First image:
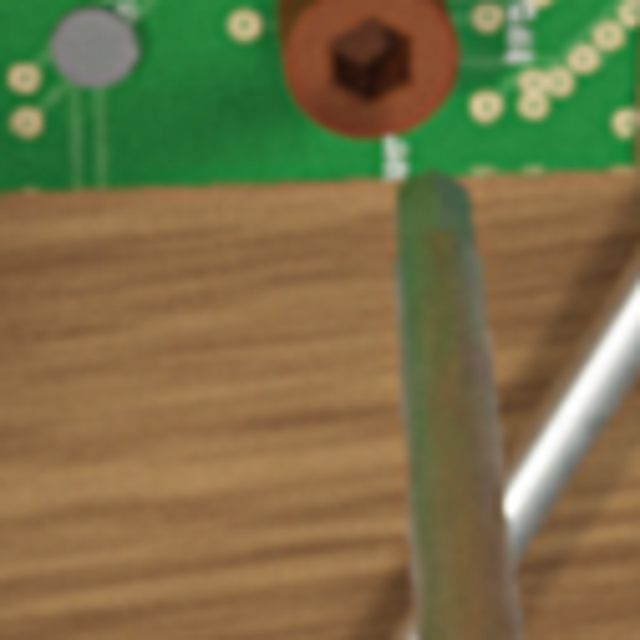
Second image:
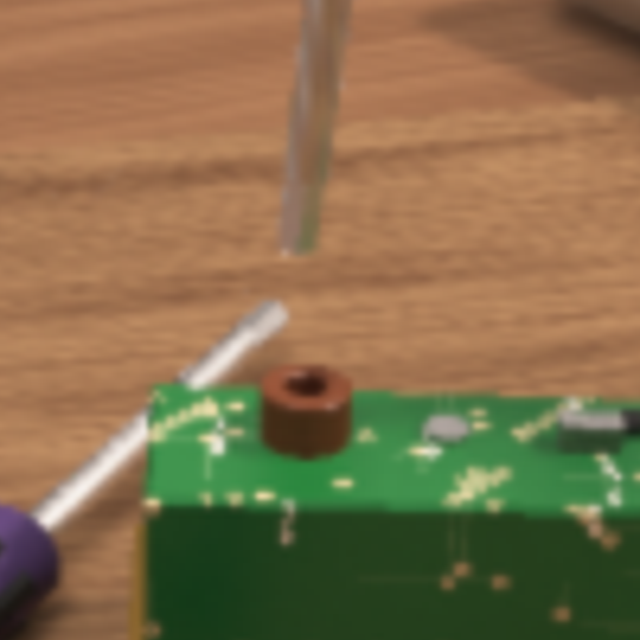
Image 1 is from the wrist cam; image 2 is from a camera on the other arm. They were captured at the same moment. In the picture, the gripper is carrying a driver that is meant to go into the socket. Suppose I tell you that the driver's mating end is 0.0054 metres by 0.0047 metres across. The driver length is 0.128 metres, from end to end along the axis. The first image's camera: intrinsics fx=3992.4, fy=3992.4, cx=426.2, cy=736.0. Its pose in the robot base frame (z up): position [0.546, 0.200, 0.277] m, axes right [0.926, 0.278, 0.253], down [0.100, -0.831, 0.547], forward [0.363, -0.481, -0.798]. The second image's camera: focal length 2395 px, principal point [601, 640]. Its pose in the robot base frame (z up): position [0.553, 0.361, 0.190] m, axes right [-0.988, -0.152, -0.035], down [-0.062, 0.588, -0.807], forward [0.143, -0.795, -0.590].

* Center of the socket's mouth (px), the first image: [372, 62]
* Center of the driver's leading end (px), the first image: [431, 205]
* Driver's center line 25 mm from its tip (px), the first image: [446, 378]
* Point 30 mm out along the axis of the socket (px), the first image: [424, 271]
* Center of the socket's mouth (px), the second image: [306, 384]
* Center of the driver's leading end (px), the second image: [296, 246]
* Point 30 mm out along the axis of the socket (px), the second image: [315, 163]
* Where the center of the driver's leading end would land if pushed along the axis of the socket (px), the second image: [291, 378]
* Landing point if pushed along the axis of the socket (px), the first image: [400, 82]

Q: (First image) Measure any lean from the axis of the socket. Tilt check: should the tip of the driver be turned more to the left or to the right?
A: left

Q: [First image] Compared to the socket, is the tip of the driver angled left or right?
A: Right.

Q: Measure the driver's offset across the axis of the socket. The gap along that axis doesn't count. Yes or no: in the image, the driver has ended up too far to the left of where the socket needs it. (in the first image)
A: No

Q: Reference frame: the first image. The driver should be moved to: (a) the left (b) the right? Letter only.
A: a

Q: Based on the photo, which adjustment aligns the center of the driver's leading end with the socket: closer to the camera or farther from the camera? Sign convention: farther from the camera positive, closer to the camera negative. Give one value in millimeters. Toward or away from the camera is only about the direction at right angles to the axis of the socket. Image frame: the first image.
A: -1.9

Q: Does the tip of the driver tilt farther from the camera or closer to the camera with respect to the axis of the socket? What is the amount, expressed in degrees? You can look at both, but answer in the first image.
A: 4° farther

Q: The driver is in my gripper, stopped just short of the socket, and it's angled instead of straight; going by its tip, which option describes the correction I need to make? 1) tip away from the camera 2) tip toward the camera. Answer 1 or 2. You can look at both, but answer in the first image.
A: 2

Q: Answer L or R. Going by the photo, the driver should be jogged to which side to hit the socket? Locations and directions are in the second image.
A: R
